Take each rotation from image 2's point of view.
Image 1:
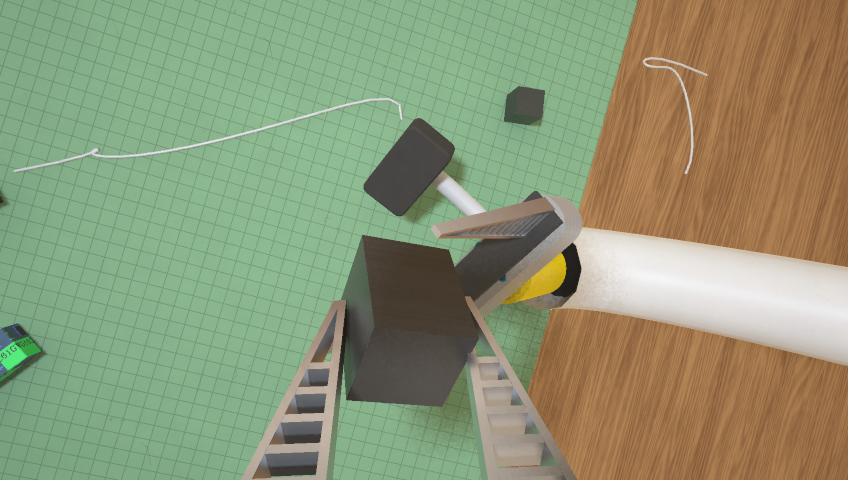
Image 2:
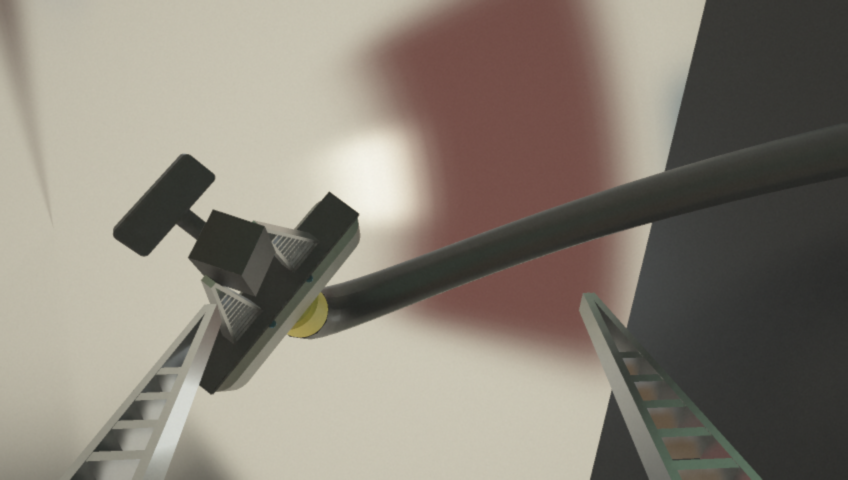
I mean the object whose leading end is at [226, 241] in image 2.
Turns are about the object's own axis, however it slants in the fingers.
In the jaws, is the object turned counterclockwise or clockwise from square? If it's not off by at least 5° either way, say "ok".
Counterclockwise
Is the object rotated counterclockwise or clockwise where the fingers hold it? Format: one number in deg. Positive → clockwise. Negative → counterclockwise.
-19
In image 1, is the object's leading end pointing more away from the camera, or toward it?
Away
